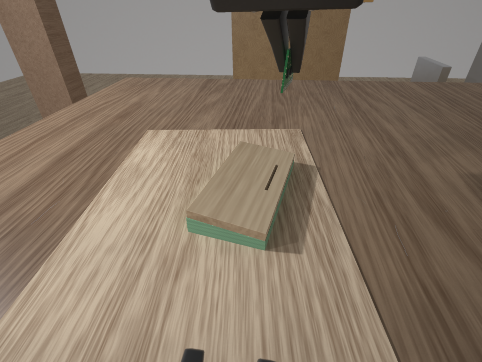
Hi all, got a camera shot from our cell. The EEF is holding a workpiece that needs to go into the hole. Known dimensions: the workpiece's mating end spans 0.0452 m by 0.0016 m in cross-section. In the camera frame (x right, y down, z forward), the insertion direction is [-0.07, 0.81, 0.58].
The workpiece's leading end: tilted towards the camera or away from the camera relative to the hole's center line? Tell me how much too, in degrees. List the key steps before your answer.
If it were straight, the workpiece would be seen about 75° from end-on
It's seen about 77° from end-on
Its tail end leans 77 - 75 = 2° away from the camera, so its leading end points towards the camera
Answer: Towards, 2°
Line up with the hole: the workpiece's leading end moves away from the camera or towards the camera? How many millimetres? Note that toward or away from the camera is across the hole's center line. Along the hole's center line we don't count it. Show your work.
Leading end at x=286, y=86, hole at x=272, y=176
Gap along the axis ≈ 80.3 mm
Pushed straight in, it lands at x=272, y=168
Its miss has a component of 8.6 px away from the camera
Scale that way ≈ 0.55 px/mm
Offset = 8.6 / 0.55 = 15.6 mm
Answer: Towards, 15.6 mm
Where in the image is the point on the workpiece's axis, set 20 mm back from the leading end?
x=291, y=60
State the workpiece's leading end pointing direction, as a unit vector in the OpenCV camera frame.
[-0.08, 0.83, 0.55]
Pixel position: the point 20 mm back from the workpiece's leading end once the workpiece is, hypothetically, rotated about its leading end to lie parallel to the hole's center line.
x=291, y=60
